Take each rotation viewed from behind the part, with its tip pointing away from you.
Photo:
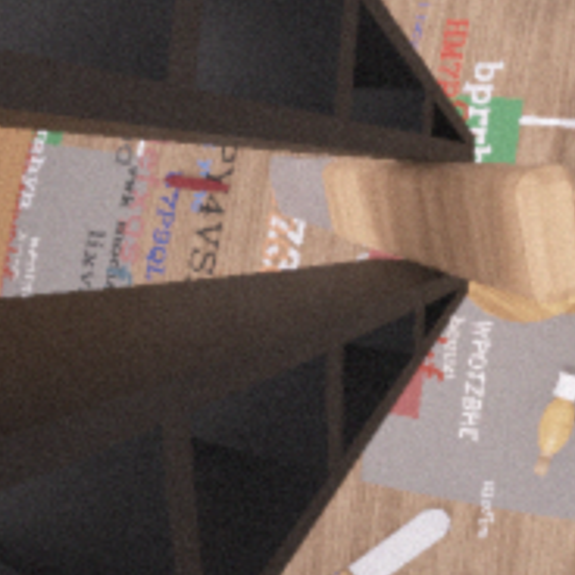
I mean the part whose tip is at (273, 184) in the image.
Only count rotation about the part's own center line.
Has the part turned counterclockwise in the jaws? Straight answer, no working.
Yes
